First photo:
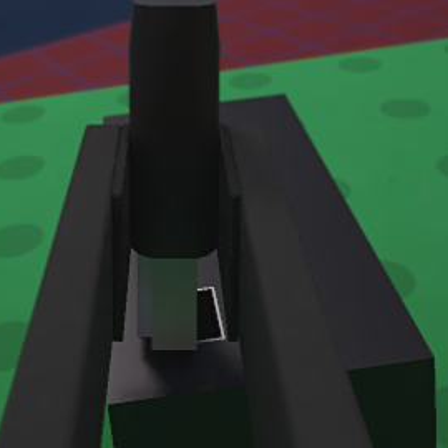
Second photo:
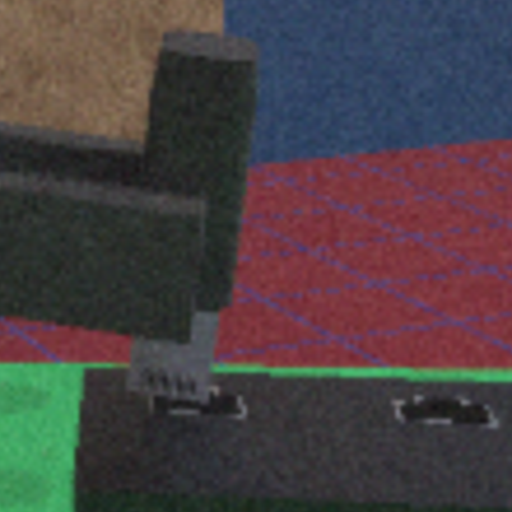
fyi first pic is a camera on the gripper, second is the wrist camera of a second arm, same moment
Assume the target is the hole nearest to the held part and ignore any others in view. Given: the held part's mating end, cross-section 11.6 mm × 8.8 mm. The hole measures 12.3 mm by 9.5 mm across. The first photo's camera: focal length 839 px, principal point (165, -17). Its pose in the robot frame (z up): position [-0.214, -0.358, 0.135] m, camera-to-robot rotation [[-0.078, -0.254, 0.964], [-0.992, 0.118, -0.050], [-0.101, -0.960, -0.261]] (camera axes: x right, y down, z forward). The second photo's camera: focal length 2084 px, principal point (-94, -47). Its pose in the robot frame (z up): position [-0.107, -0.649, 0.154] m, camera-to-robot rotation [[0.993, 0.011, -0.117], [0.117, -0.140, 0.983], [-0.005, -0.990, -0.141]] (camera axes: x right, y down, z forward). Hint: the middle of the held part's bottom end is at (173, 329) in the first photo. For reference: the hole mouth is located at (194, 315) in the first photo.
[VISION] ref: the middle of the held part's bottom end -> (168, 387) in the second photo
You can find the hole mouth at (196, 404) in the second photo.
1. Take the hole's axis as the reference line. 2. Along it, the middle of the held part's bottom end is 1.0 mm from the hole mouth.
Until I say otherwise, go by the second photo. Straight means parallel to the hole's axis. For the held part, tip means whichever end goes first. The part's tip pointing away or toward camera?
away
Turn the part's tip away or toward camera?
toward
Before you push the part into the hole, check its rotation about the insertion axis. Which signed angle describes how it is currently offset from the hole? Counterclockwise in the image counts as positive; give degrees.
-4°
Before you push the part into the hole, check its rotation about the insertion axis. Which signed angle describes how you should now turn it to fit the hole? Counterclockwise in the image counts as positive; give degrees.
+4°
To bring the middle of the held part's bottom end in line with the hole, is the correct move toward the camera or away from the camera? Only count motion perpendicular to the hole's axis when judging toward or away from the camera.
Toward
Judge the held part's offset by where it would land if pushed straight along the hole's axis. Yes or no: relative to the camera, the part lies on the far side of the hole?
Yes
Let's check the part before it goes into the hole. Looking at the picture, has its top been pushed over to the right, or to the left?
Right
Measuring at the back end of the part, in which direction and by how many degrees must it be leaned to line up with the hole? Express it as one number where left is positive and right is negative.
+6°
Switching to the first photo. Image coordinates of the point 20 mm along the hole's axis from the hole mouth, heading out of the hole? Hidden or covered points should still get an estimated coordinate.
(181, 202)
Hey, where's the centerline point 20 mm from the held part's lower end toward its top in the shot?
(173, 205)
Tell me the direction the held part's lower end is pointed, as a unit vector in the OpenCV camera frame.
[0.00, 0.99, 0.16]
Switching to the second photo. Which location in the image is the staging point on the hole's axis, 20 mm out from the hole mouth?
(198, 267)
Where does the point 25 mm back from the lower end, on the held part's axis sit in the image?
(188, 225)
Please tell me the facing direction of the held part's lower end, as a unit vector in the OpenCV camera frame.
[-0.08, 0.96, 0.26]
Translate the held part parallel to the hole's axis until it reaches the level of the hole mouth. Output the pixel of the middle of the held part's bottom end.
(168, 394)
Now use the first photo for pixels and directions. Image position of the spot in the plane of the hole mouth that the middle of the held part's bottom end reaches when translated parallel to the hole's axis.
(174, 334)
